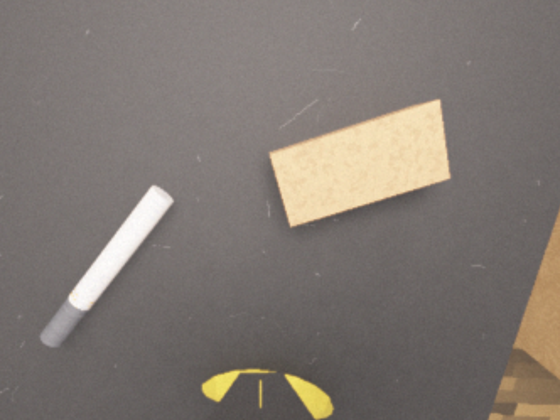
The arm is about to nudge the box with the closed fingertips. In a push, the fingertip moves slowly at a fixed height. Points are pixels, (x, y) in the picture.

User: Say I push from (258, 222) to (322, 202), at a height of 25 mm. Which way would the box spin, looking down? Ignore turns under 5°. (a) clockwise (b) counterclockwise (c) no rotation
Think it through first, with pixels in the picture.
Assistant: In the picture, it goes mostly right.
The center of mass is at (353, 164).
The push's line passes below the center of mass.
Pushing right, below the center of mass, turns it counterclockwise.
Answer: b
